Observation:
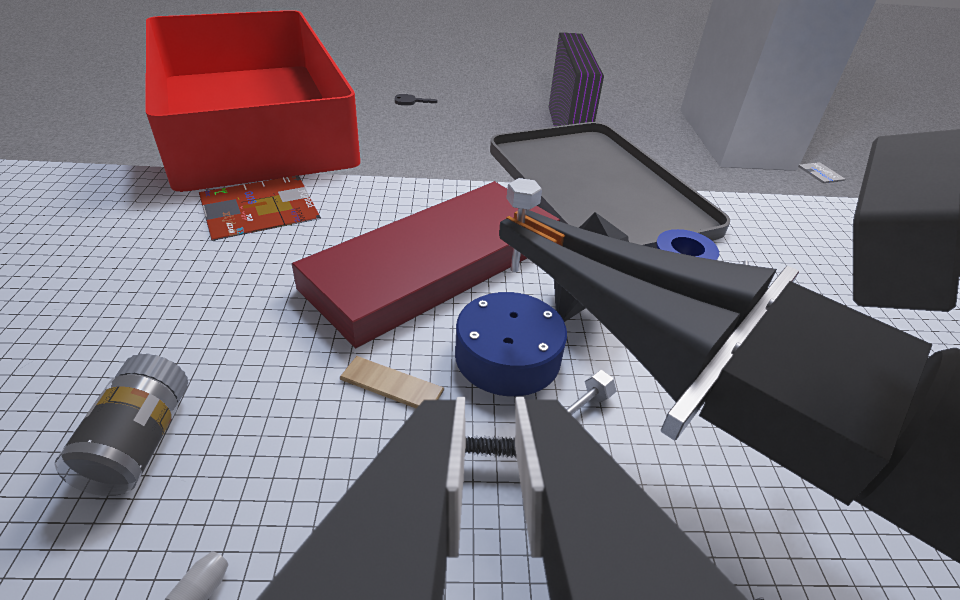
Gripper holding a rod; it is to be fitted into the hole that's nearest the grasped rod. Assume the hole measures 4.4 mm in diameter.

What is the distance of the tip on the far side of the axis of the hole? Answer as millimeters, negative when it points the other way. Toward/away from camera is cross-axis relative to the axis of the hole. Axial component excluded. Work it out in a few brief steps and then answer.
Tip at [514, 270], hole at [513, 314]
Gap along the axis ≈ 33.6 mm
Pushed straight in, it lands at [508, 318]
Its miss has a component of 4.6 px closer to the camera
Scale that way ≈ 1.22 px/mm
Offset = 4.6 / 1.22 = 3.8 mm
So: -3.8

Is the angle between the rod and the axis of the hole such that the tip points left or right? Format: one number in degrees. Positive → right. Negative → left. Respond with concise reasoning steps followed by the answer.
Tip at [514, 270]
30 mm back along its center line: [520, 219]
If it were straight, that would be at [520, 219]
The difference has a component of 0.1 px right
At about 2.12 px/mm, that's 0.1 / 2.12 = 0.0 mm
Its top leans asin(0.0 / 30) = 0° that way
So: 0
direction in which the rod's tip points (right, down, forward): [-0.06, 0.76, 0.65]
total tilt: 0 deg
